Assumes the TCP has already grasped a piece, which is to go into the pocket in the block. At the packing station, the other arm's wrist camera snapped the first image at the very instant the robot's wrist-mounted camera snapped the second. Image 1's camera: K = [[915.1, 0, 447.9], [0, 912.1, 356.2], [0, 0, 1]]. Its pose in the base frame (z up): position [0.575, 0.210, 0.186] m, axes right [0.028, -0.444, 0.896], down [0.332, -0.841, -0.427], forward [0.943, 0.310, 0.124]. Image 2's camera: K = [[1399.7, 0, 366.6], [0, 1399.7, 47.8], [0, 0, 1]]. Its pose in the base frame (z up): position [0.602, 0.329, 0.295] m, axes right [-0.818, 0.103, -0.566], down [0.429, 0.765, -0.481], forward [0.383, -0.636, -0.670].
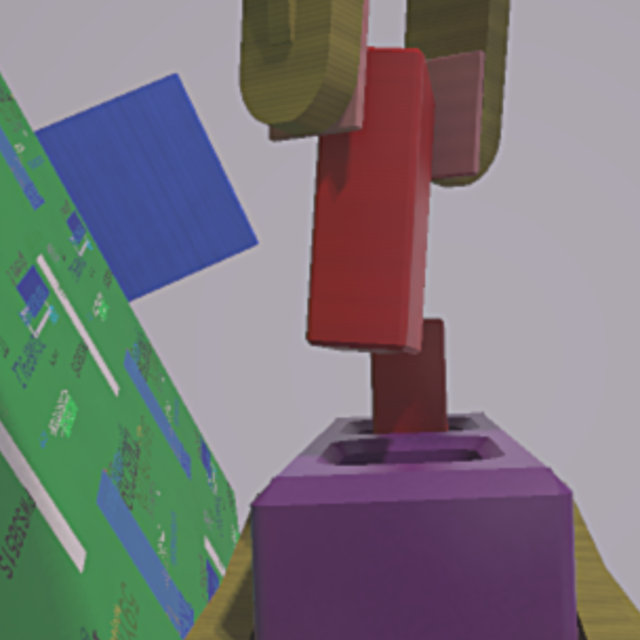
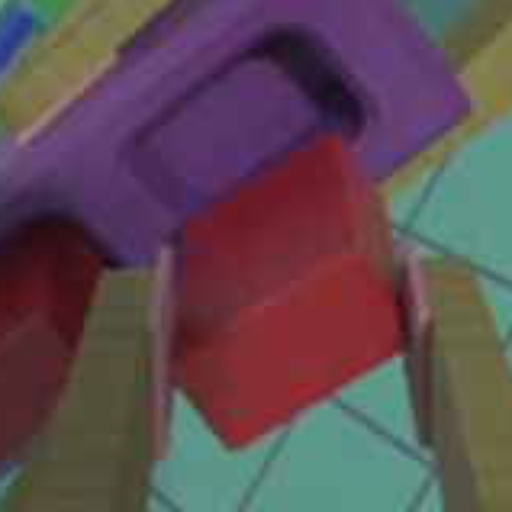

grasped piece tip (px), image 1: [367, 350]
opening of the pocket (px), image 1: [410, 448]
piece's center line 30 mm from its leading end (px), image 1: [383, 91]
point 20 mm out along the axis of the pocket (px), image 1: [405, 275]
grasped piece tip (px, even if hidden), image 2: [286, 213]
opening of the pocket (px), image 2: [249, 145]
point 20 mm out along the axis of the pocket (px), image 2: [261, 221]
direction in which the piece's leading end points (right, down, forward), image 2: [-0.07, -0.26, 0.96]
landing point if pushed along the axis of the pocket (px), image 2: [277, 171]
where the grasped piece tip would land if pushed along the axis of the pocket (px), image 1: [370, 450]

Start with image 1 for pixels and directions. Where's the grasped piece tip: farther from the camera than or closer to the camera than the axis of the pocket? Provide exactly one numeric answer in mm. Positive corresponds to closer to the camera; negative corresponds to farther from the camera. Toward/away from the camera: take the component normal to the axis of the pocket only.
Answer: 0

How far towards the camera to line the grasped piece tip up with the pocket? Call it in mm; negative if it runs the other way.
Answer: 0

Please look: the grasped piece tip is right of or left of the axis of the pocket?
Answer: left

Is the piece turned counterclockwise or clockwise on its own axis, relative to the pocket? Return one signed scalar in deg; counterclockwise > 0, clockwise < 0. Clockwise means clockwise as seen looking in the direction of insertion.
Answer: -6

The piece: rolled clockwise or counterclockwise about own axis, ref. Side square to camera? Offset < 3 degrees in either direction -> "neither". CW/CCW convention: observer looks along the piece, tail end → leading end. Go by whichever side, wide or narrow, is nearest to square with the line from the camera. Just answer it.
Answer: clockwise

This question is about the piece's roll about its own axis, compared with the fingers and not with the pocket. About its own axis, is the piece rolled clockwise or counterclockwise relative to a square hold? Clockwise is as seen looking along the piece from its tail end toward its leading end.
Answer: counterclockwise

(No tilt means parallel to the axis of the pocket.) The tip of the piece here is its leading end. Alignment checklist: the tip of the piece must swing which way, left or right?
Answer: right

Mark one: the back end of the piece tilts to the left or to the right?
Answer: right
